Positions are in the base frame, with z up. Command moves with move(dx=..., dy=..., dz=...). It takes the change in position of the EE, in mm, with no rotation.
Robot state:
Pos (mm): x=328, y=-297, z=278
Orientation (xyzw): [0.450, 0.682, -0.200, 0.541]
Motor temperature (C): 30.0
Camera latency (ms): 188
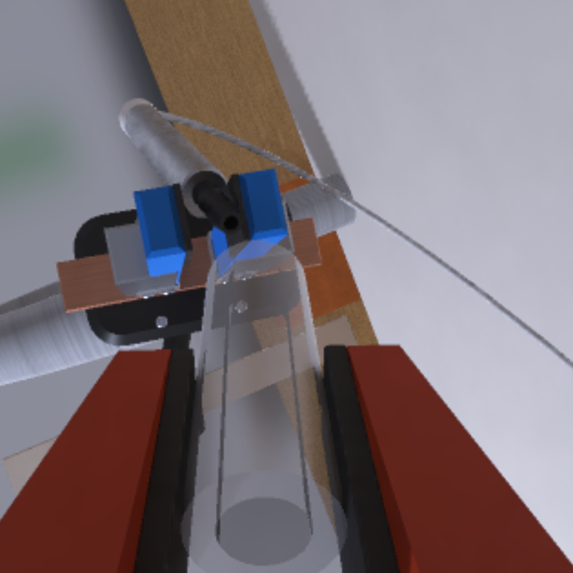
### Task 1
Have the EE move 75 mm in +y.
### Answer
move(dx=0, dy=75, dz=0)
